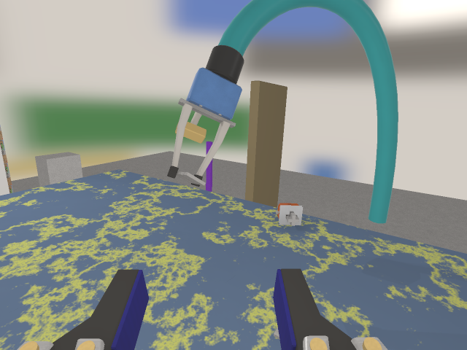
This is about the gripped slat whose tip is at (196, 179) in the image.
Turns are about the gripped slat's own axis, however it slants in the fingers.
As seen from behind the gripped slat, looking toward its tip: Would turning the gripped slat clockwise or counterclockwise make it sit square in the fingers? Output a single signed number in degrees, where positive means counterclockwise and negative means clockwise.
-11

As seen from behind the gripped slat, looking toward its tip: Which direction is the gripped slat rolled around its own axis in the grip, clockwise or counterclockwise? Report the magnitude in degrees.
Counterclockwise, 11°

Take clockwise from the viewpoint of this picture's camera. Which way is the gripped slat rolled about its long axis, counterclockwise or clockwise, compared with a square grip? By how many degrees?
Clockwise, 11°

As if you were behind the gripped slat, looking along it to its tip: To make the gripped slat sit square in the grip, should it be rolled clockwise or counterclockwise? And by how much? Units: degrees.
Clockwise, 11°
